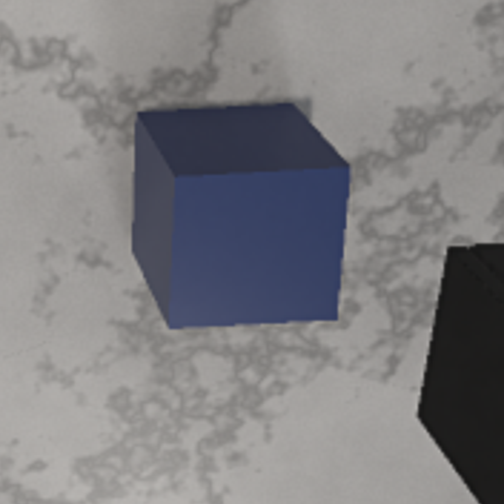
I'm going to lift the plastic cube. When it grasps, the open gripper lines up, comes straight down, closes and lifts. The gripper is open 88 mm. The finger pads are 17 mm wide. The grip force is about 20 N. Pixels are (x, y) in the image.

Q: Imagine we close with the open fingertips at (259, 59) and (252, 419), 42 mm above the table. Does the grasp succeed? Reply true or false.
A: false
